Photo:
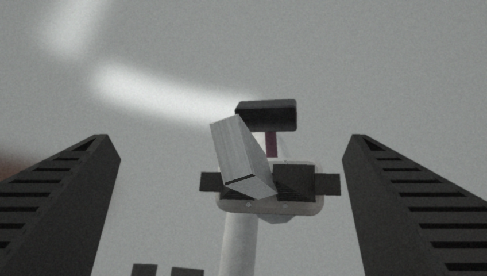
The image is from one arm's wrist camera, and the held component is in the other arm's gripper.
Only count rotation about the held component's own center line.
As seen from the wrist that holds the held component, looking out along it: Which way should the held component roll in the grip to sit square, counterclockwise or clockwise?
counterclockwise
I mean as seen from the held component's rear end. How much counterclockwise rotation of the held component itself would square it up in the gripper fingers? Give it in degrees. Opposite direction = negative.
18
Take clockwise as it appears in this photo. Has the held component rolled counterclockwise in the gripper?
yes
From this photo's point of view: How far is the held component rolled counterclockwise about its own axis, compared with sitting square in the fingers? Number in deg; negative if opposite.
18
